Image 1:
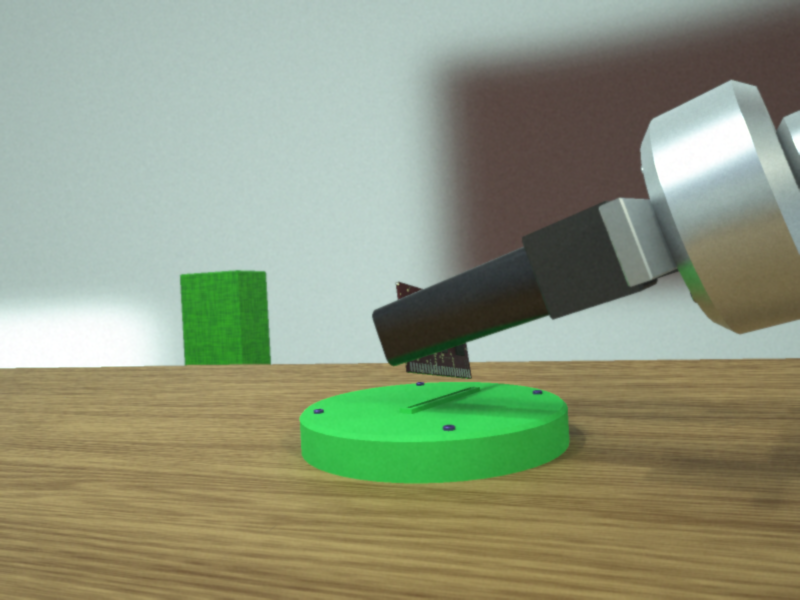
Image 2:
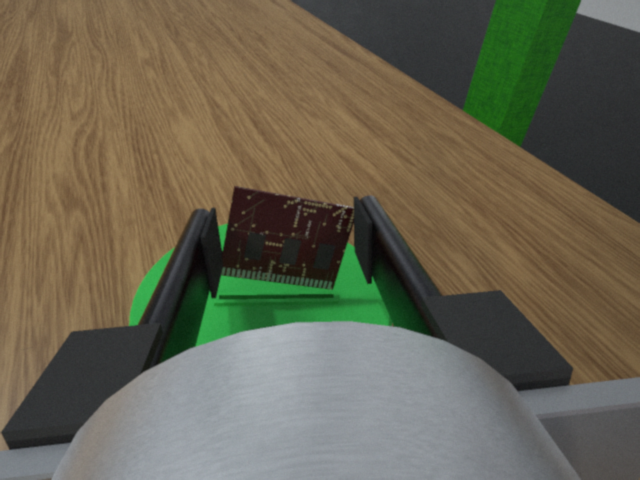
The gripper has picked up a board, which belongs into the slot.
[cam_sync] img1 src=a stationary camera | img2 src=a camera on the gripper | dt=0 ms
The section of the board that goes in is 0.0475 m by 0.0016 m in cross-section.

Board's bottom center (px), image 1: (441, 375)
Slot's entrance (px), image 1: (442, 396)
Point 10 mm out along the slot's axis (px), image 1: (441, 373)
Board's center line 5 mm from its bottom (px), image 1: (440, 364)
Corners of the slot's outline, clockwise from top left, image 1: (405, 407), (470, 387), (474, 387), (410, 408)
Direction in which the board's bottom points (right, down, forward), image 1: [0.12, 0.95, -0.30]
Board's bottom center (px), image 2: (277, 282)
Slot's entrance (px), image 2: (277, 296)
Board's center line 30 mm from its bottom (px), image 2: (293, 216)
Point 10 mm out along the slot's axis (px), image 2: (277, 280)
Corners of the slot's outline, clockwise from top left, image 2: (219, 295), (333, 293), (334, 298), (218, 299)
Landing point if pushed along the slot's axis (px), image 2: (277, 296)
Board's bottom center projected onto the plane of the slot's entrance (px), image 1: (442, 396)

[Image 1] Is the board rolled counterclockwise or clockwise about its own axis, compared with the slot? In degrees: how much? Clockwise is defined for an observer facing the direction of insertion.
Counterclockwise, 2°

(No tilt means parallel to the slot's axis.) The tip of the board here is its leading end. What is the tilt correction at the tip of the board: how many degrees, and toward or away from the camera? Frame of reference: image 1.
17° away from the camera

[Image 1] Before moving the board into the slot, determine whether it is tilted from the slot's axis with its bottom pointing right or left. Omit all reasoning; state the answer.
Right

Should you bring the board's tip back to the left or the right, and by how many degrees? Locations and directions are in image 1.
The left, 5°

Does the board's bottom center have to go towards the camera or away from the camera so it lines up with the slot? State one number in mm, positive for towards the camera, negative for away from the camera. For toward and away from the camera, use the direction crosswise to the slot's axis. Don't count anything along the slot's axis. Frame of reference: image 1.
0.0

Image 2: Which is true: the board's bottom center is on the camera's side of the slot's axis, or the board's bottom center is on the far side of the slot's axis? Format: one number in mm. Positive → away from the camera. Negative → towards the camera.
0.1
